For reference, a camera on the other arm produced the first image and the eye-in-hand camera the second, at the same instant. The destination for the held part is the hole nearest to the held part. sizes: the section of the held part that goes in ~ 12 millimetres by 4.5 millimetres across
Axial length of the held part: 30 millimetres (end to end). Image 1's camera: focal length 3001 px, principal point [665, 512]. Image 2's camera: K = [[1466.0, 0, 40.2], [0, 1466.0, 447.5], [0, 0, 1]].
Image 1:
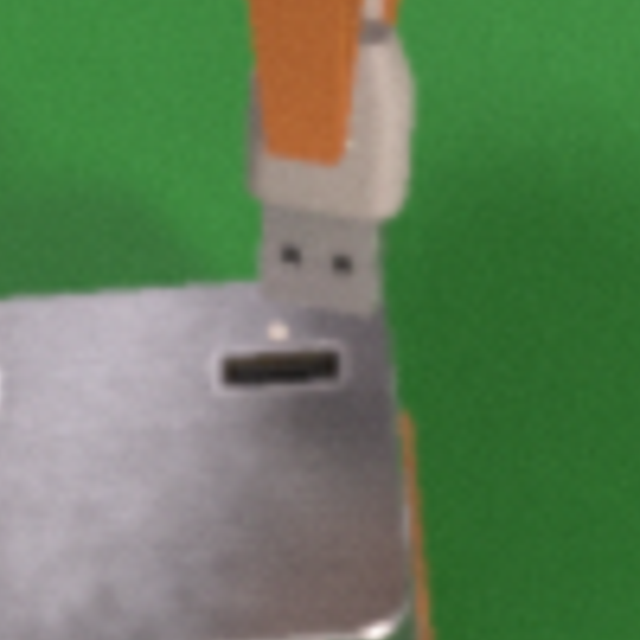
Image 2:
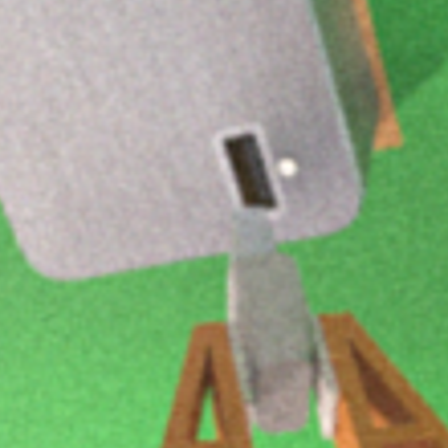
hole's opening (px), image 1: [279, 368]
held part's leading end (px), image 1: [321, 299]
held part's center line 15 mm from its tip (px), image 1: [327, 167]
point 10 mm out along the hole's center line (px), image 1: [272, 300]
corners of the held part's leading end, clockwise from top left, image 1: [270, 279], [383, 299], [372, 319], [258, 299]
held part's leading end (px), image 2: [247, 245]
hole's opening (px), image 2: [250, 174]
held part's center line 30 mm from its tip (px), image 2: [283, 395]
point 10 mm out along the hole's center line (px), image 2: [238, 214]
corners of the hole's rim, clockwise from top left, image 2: [220, 138], [254, 130], [279, 208], [246, 215]
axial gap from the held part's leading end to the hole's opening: 9.9 mm
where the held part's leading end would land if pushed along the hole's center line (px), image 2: [258, 205]
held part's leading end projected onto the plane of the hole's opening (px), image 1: [327, 366]
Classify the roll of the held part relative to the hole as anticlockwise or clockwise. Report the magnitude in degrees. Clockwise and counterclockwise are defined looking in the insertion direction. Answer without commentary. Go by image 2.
clockwise, 18°
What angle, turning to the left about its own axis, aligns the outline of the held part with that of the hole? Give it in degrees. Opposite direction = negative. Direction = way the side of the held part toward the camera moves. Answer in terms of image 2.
+18
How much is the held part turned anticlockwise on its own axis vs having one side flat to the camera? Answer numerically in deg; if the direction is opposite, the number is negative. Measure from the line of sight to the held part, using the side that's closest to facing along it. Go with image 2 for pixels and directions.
-12
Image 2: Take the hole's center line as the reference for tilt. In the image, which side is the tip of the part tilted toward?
Left
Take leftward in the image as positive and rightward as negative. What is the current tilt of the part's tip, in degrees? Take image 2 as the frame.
17°
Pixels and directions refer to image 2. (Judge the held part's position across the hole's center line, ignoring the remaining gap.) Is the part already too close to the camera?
No
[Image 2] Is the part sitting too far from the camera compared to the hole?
Yes
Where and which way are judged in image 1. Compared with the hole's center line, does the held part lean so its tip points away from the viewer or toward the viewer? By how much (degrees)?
toward, 15°
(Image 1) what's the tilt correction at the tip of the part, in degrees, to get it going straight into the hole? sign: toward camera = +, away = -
-15°
